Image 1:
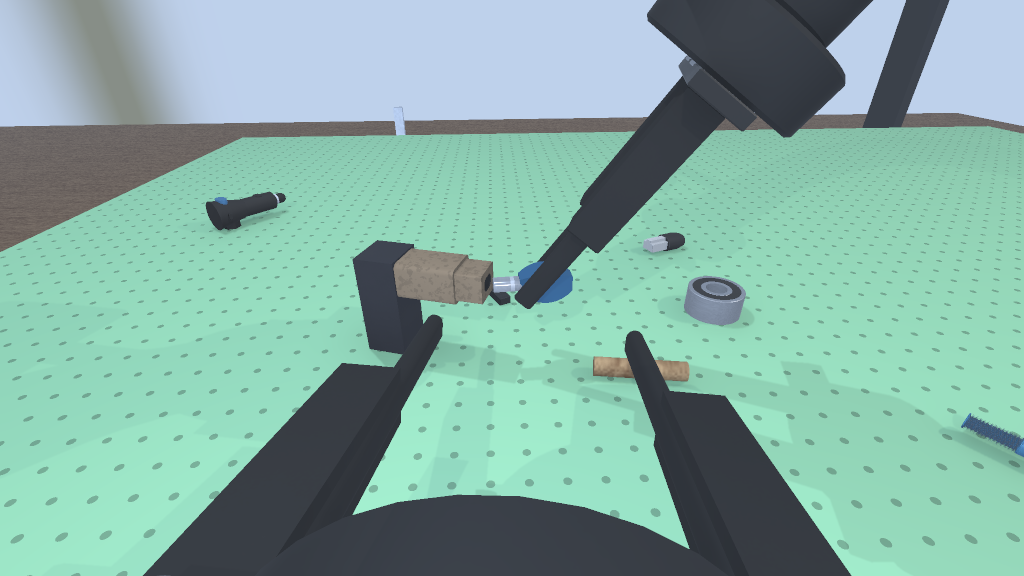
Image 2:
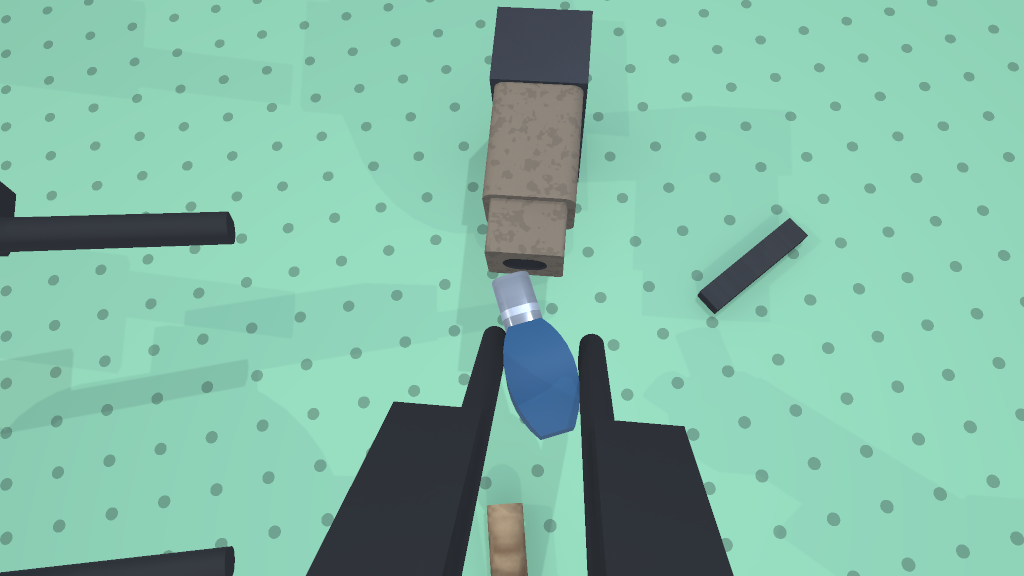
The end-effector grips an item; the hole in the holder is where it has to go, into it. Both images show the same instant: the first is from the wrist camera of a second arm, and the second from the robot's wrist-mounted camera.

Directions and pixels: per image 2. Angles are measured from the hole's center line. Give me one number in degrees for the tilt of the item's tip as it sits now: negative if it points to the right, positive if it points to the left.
+21°
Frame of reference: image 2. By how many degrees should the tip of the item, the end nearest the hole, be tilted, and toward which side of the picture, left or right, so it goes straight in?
21° to the right
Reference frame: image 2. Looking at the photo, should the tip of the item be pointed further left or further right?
It should be pointed further right.
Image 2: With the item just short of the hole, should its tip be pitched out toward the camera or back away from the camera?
Out toward the camera
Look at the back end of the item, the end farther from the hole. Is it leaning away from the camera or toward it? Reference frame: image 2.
Toward it
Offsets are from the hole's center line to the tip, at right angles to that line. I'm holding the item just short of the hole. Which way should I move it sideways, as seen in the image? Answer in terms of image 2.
Right.
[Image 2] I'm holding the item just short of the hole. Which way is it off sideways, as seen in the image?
Left.
